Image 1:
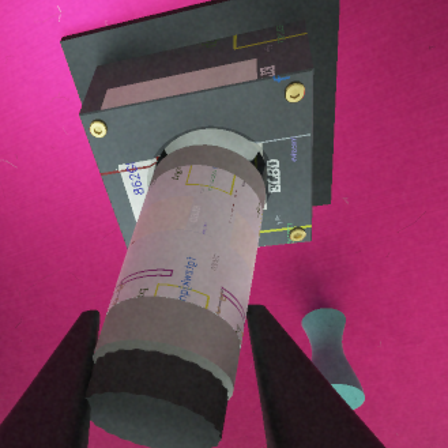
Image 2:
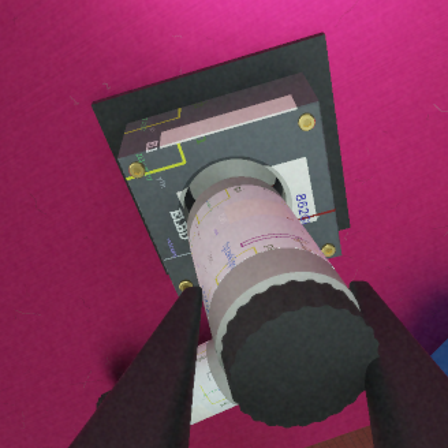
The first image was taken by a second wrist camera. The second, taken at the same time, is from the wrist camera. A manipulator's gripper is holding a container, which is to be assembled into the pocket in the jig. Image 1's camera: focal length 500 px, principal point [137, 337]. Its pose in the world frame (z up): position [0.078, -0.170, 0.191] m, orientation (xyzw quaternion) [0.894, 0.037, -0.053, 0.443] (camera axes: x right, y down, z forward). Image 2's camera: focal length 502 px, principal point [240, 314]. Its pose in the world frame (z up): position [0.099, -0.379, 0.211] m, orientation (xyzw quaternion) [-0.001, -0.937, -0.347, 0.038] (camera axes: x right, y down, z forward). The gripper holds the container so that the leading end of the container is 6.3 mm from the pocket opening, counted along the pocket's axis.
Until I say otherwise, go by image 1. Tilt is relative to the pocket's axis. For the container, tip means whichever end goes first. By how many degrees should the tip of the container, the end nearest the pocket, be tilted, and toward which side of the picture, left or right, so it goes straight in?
7° to the left
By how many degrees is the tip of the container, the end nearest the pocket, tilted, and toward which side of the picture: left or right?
7° to the right
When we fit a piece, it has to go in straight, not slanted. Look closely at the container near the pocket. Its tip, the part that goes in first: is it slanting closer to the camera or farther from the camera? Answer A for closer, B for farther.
A
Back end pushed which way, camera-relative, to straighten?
Toward the camera.
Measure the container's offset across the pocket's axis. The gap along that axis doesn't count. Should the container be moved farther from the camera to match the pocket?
Yes
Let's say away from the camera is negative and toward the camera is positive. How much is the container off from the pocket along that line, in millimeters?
+2.7 mm
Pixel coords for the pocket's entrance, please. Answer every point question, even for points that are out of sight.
[208, 184]
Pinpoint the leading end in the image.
[208, 189]
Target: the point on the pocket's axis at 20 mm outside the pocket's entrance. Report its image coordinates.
[206, 220]
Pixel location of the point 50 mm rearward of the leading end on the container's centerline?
[179, 304]
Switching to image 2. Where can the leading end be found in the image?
[237, 225]
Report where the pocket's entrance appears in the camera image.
[235, 211]
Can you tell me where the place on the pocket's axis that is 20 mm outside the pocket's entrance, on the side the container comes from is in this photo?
[239, 238]
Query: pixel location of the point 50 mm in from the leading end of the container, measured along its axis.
[267, 289]
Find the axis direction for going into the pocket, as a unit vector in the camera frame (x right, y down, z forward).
[-0.07, -0.65, 0.76]
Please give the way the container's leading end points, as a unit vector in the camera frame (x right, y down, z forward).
[-0.19, -0.54, 0.82]
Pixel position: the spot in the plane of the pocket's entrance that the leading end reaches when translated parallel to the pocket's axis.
[236, 217]
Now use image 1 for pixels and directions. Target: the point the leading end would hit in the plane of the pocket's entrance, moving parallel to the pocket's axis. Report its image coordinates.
[208, 178]
